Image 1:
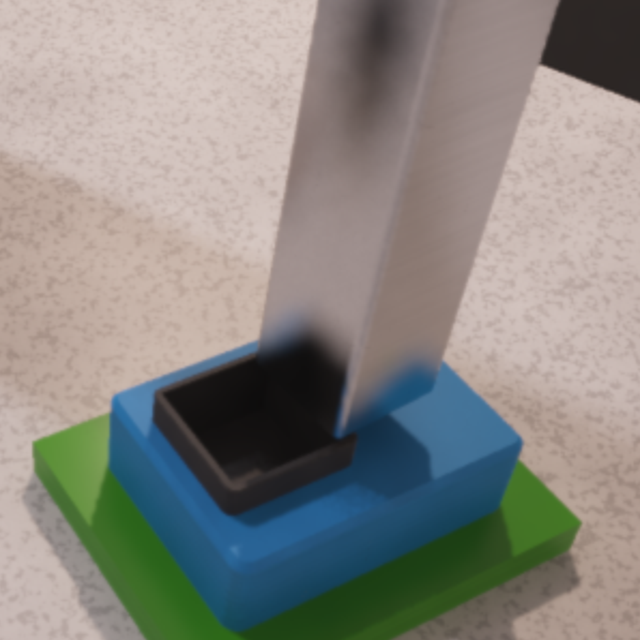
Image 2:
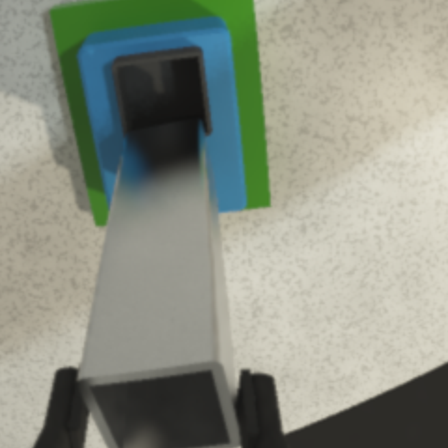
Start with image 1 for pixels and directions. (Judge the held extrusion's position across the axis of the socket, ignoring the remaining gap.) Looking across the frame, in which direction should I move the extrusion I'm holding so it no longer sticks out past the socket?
To the left.
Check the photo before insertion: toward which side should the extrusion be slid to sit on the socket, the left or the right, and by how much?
The left, 17.6 mm
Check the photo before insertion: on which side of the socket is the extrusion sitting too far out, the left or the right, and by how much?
The right, 17.6 mm
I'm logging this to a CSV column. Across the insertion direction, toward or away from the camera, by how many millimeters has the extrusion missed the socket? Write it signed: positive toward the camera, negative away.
-16.0
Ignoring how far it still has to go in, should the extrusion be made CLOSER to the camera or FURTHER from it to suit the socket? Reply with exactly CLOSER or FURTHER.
CLOSER
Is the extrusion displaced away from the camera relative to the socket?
Yes
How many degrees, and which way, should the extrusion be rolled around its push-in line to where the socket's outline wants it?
5° clockwise.
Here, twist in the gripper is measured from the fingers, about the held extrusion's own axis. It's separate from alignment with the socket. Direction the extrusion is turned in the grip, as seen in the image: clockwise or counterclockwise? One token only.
counterclockwise
